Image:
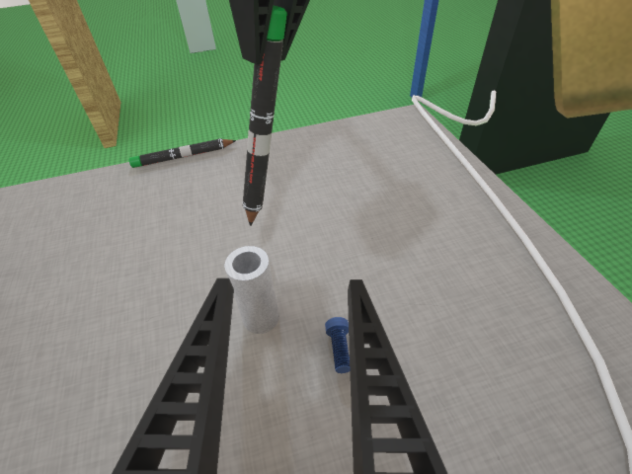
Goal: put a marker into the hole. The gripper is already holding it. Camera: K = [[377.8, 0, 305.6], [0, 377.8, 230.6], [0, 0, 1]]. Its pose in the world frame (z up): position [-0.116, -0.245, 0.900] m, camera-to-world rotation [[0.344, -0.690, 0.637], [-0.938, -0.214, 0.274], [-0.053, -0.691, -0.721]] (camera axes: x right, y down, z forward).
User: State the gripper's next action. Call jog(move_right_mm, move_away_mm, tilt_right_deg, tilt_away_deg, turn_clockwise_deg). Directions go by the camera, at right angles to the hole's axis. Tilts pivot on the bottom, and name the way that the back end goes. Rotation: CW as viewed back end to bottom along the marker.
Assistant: jog(-7.2, -12.8, -14, -3, 0)
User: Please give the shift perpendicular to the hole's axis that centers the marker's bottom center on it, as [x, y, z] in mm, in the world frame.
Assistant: [-14.6, -1.7, 0.0]
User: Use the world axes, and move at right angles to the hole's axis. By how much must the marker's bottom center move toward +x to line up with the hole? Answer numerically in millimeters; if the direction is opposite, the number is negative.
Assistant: -14.6
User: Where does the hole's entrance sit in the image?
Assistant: [246, 262]
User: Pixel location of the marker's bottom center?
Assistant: [250, 225]
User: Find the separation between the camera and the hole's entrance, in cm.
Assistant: 22.3 cm
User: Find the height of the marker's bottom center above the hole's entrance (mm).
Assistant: 16.1 mm
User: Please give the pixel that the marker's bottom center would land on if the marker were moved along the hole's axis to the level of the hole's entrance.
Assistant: [254, 244]
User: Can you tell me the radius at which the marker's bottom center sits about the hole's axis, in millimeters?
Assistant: 14.7 mm
